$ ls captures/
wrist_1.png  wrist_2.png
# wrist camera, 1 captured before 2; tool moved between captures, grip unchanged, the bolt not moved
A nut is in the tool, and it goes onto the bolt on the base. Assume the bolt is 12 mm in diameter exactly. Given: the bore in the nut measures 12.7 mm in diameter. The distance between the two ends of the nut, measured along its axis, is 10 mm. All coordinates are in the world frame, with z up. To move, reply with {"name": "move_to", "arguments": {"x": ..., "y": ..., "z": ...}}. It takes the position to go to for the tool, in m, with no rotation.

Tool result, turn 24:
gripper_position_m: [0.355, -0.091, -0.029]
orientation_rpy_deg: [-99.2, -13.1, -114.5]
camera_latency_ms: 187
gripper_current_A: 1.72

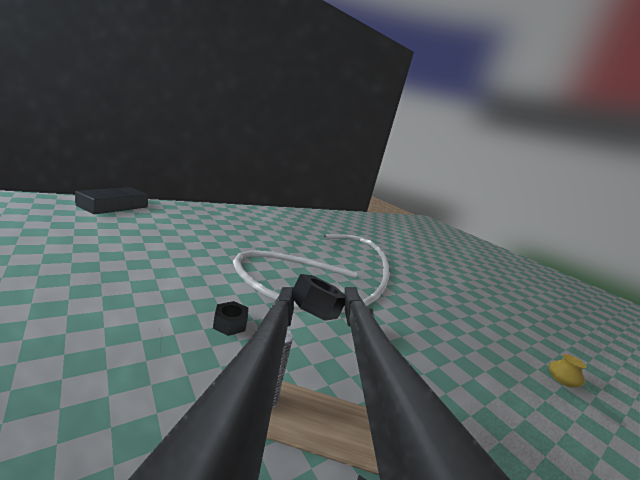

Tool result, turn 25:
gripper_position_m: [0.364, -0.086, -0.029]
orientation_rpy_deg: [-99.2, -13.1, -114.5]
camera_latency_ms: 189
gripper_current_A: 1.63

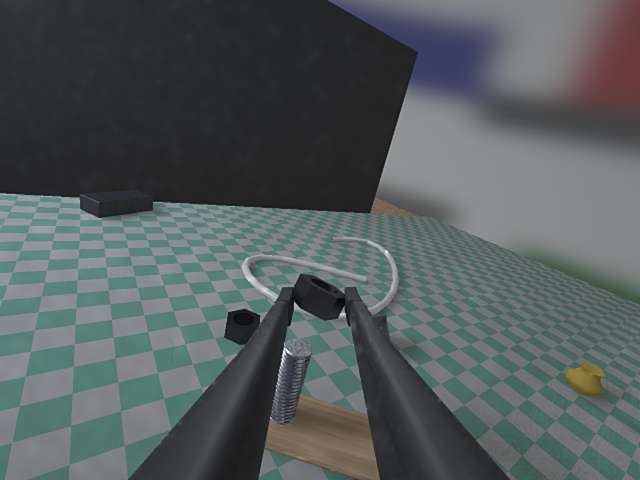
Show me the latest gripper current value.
1.63 A

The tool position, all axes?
[0.364, -0.086, -0.029]

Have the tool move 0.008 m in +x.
{"name": "move_to", "arguments": {"x": 0.372, "y": -0.086, "z": -0.029}}

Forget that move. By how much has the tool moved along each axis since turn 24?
[0.009, 0.005, 0.000]
